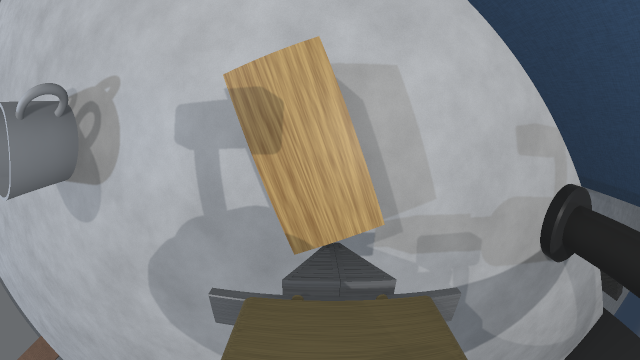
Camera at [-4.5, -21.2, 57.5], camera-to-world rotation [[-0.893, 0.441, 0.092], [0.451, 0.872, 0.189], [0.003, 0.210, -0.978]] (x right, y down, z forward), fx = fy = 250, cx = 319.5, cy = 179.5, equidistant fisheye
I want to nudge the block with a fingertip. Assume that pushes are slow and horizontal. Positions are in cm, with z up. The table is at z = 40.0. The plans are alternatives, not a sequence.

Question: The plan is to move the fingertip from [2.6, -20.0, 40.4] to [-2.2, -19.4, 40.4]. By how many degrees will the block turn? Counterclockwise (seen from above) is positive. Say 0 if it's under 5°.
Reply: 25

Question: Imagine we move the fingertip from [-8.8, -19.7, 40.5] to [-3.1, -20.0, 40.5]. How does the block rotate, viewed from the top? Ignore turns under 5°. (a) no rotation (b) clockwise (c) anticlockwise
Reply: b

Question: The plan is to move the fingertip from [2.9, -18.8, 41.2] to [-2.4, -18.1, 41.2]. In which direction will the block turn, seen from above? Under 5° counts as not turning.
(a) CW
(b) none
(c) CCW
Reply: c

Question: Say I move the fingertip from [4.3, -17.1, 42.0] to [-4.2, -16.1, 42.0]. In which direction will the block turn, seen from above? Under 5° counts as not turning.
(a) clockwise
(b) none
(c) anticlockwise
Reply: c

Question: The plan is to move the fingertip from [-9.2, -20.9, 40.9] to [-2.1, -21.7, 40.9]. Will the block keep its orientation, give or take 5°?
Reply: No

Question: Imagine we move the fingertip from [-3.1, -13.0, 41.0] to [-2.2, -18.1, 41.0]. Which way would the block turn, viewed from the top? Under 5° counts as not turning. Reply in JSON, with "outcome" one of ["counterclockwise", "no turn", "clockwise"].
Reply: {"outcome": "clockwise"}

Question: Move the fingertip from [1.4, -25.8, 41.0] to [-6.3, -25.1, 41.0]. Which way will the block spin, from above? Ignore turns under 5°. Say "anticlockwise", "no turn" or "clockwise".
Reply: clockwise

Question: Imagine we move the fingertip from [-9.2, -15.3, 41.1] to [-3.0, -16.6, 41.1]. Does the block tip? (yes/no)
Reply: no
